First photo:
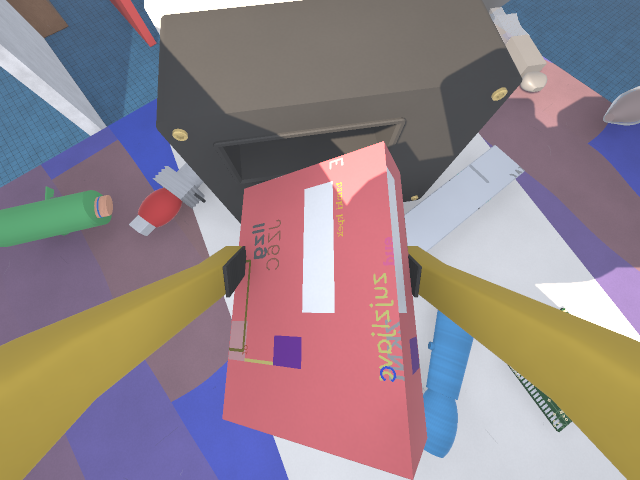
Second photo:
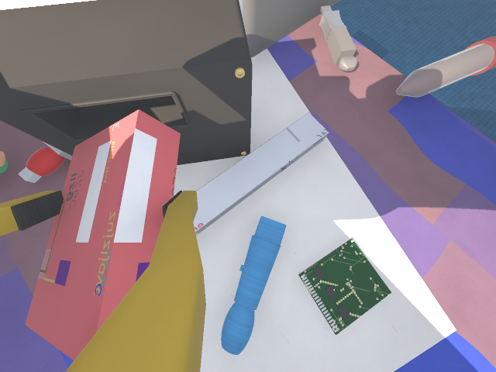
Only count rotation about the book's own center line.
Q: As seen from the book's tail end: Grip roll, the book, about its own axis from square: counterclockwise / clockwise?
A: Counterclockwise
